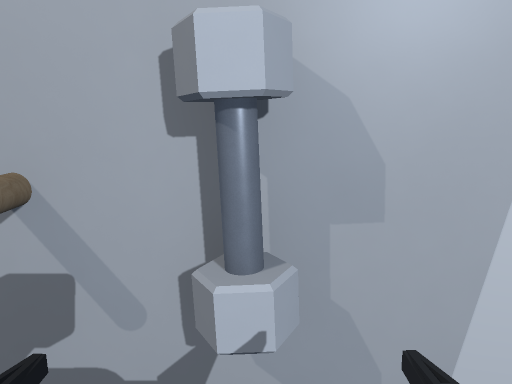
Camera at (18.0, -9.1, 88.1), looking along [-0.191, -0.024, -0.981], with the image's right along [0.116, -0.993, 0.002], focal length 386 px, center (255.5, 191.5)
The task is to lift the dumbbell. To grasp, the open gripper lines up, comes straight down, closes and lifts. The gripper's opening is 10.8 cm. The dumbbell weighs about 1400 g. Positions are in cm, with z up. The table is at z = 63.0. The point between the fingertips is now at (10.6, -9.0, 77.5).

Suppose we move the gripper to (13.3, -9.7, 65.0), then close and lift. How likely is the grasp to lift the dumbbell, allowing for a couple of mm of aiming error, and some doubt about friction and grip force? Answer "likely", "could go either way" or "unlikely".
could go either way
